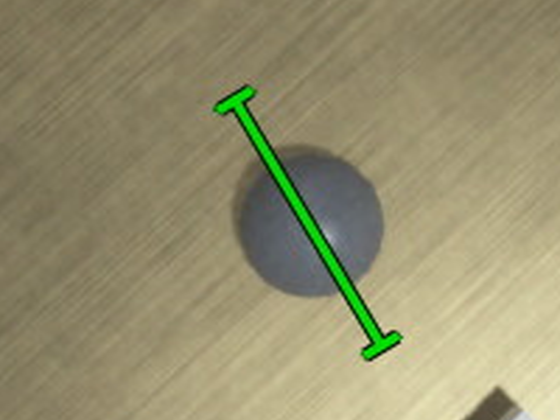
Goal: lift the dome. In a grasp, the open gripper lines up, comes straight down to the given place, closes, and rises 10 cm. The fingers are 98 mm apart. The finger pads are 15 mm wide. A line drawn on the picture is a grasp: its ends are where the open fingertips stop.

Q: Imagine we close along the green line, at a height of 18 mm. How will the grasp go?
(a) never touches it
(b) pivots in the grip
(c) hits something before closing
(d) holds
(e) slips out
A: e
